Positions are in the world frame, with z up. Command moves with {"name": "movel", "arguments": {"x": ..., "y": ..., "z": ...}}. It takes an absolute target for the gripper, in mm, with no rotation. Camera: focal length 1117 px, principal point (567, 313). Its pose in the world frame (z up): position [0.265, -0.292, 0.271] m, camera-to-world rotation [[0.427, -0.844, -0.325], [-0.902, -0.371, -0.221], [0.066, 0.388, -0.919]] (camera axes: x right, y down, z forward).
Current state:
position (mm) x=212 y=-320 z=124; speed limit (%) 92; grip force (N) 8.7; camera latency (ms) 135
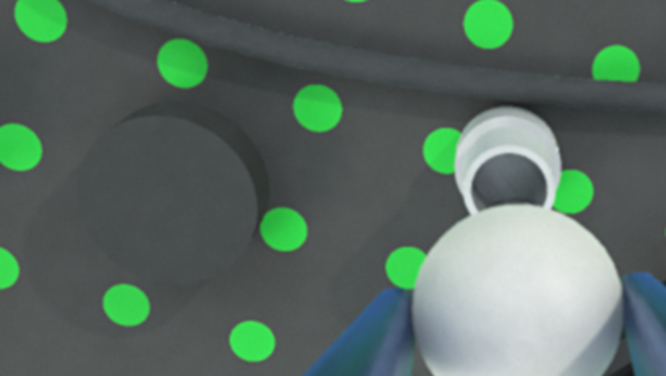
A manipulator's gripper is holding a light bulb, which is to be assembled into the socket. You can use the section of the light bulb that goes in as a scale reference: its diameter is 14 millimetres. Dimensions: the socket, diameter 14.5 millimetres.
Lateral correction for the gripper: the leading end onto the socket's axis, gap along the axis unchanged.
{"name": "movel", "arguments": {"x": 212, "y": -320, "z": 124}}
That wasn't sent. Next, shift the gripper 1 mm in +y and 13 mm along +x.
{"name": "movel", "arguments": {"x": 225, "y": -319, "z": 124}}
